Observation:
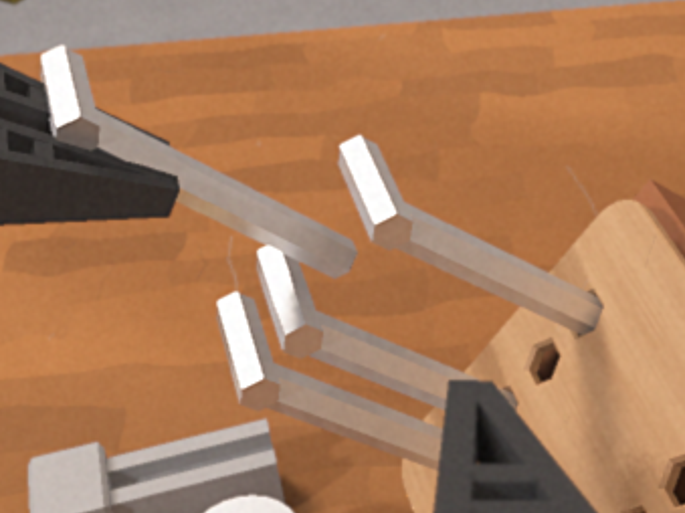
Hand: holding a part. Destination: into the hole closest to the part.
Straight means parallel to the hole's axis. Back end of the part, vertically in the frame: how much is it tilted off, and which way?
2°, up
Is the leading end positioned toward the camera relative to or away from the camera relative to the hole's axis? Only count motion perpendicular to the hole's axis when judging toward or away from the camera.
Away
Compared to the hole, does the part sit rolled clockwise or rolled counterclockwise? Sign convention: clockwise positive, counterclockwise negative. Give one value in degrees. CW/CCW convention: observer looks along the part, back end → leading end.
-2
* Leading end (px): (345, 260)
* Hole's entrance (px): (541, 362)
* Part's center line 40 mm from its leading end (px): (116, 145)
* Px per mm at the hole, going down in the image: 6.6
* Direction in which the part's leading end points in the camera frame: [0.70, 0.44, 0.57]
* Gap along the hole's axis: 32 mm
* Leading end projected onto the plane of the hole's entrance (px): (503, 331)
